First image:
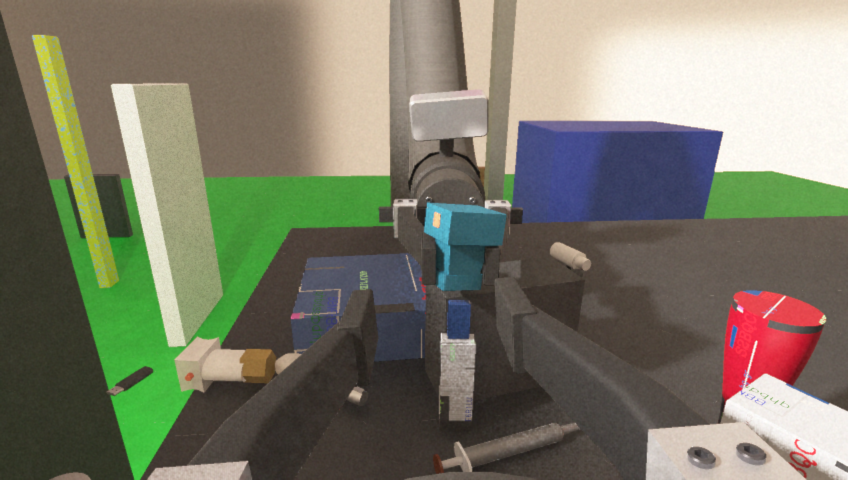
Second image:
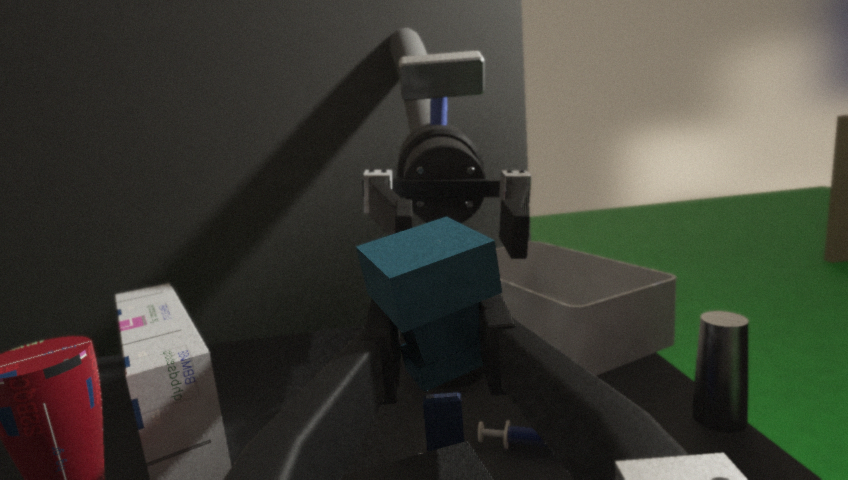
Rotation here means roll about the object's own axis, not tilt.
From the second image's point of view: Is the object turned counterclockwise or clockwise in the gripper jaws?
Counterclockwise

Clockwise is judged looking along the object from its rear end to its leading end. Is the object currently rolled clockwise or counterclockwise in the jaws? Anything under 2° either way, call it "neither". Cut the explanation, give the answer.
Counterclockwise

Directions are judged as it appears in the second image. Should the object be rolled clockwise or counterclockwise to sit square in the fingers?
Clockwise
